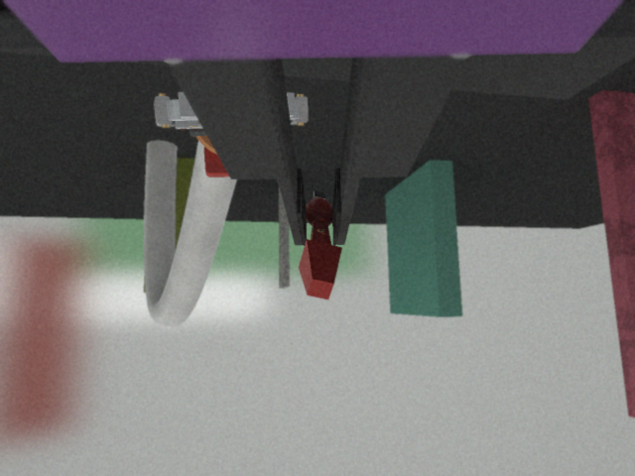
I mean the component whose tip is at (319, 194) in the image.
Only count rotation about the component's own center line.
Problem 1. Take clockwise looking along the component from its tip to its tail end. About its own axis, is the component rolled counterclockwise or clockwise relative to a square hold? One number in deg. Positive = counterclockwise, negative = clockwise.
16

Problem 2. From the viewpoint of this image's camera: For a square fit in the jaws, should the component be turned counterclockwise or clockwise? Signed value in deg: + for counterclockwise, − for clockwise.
16
